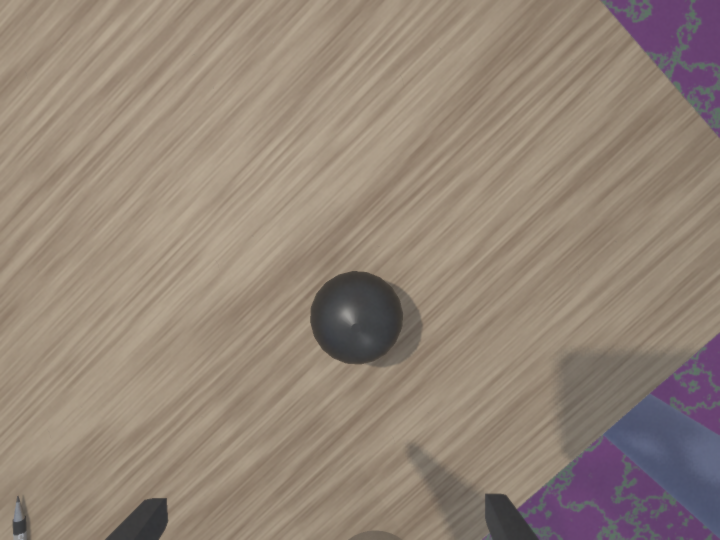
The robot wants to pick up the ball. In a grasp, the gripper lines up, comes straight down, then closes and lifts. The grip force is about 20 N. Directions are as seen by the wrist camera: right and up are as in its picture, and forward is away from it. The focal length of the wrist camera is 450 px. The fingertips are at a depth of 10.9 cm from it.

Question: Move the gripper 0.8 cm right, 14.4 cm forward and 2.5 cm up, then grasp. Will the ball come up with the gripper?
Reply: Yes

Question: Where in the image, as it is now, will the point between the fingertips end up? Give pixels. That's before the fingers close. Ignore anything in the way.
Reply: [359, 328]

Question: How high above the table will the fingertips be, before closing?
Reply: 3.0 cm

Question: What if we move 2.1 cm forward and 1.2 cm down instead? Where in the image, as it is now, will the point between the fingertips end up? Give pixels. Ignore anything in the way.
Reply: [331, 511]

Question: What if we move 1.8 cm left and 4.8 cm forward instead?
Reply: [286, 435]

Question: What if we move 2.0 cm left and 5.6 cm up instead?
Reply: [241, 278]
